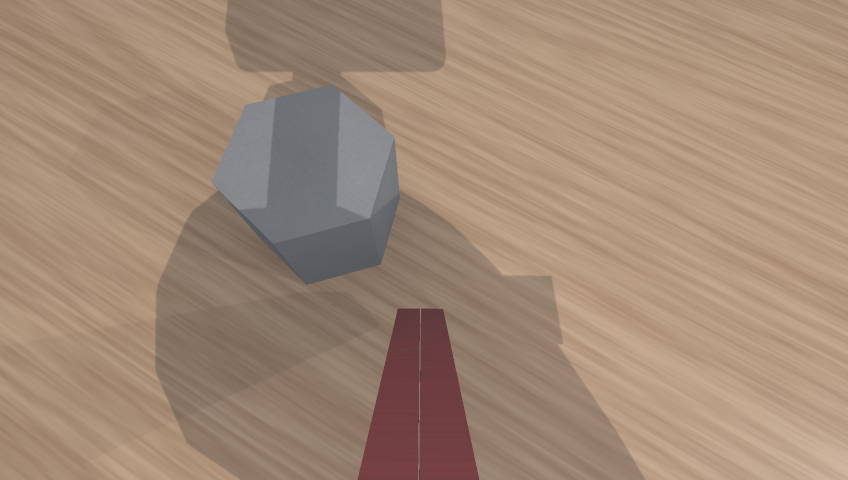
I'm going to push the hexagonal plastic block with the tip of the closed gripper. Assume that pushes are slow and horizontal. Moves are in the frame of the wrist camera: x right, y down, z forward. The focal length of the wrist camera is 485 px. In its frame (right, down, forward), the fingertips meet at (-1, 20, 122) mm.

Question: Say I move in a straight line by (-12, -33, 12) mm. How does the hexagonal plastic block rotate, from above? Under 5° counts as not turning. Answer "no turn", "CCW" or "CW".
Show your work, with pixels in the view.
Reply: The push goes from (420, 321) to (376, 194).
In the view, it goes mostly up.
The center of mass is at (318, 191). Projected to the push's height, it's at (321, 197).
The push's line passes right of the center of mass.
Pushing up, right of the center of mass, turns it counterclockwise.
Answer: CCW

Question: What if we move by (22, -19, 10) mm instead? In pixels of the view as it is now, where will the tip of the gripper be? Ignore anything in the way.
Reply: (501, 243)

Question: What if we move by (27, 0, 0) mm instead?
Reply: (527, 321)
